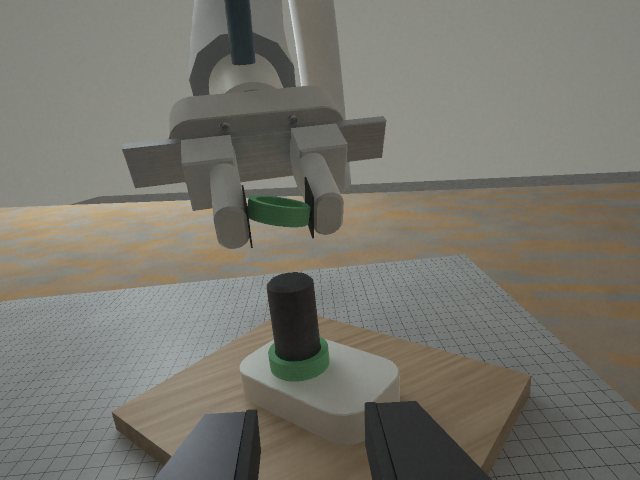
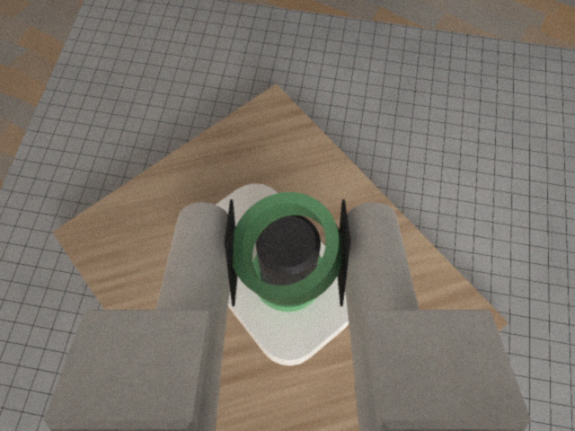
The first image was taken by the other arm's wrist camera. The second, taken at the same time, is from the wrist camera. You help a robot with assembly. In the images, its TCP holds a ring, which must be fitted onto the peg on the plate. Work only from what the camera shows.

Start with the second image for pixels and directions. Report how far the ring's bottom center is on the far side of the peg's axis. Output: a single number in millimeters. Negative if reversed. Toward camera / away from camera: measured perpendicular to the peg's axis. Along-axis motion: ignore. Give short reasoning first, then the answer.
The second image: bottom at (291, 253), peg at (288, 241)
The first image: bottom at (277, 219), peg at (289, 279)
Let g be the gap along the axis, d the offset away from the second image's camera, and s the offset to the right in the second image
s ≈ 0.9 mm
In the second image it looks -3.0 mm out along the axis: 0.33 g + 0.94 d - 0.01 s = -3.0
In the first image it looks 26.1 mm out along the axis: 0.93 g - 0.36 d - 0.03 s = 26.1
Solving: g = 23.6 mm, d = -11.5 mm
=> -11.5

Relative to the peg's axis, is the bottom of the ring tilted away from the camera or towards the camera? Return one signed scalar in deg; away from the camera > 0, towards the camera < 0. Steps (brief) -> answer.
Bottom at (291, 253)
10 mm back along its center line: (280, 240)
If it were straight, that would be at (291, 239)
The difference has a component of 0.3 px towards the camera
At about 4.02 px/mm, that's 0.3 / 4.02 = 0.1 mm
Its rear end leans asin(0.1 / 10) = 1° that way, so its bottom points away from the camera
=> 1

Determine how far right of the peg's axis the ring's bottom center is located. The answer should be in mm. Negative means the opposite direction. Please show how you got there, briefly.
Bottom at (291, 253), peg at (288, 241)
Gap along the axis ≈ 23.6 mm
Pushed straight on, it lands at (290, 277)
Its miss has a component of 3.1 px right
Scale that way ≈ 3.33 px/mm
Offset = 3.1 / 3.33 = 0.9 mm
=> 0.9
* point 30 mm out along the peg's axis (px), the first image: (280, 210)
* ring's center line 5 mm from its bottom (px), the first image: (279, 208)
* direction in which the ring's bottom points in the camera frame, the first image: [-0.16, 0.96, 0.24]
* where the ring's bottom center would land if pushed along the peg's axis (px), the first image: (284, 270)
